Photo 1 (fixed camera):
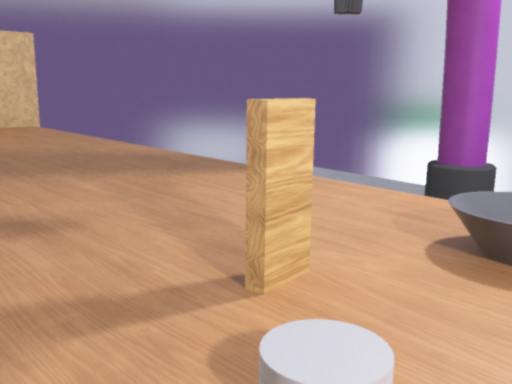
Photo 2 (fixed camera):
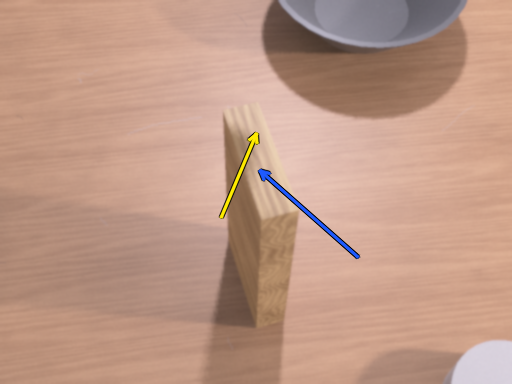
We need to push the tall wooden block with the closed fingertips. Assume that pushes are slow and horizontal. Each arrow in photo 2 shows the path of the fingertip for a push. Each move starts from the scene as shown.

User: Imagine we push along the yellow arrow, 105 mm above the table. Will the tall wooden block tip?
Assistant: Yes

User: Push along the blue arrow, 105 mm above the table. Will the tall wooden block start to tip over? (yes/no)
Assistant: yes
